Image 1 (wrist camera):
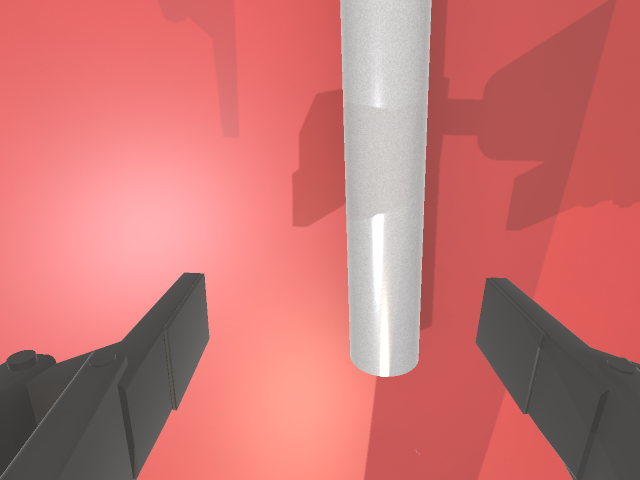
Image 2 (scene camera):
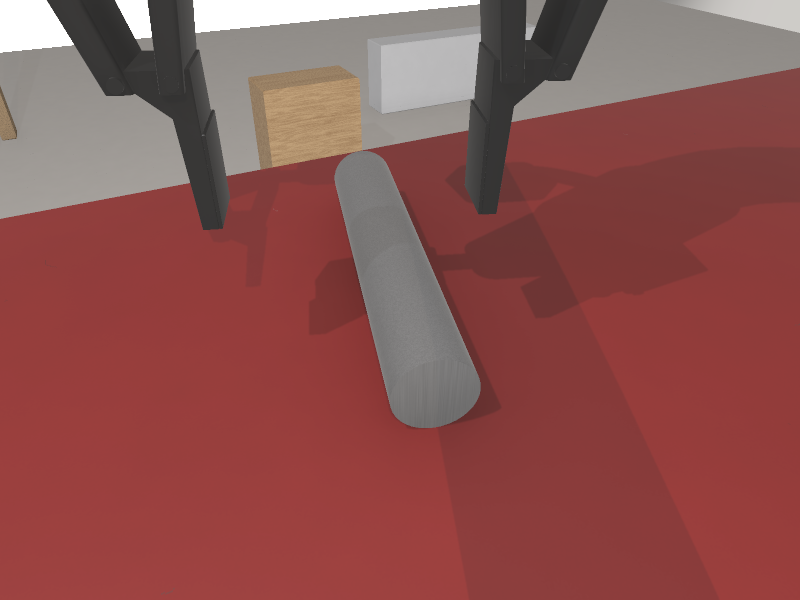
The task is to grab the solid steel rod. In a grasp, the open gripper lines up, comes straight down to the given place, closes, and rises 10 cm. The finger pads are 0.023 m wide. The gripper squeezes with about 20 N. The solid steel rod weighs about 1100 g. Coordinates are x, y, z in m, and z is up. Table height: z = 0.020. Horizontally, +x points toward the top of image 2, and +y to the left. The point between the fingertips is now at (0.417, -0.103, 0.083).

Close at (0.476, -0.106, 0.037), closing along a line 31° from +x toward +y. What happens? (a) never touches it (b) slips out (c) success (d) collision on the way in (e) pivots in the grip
d
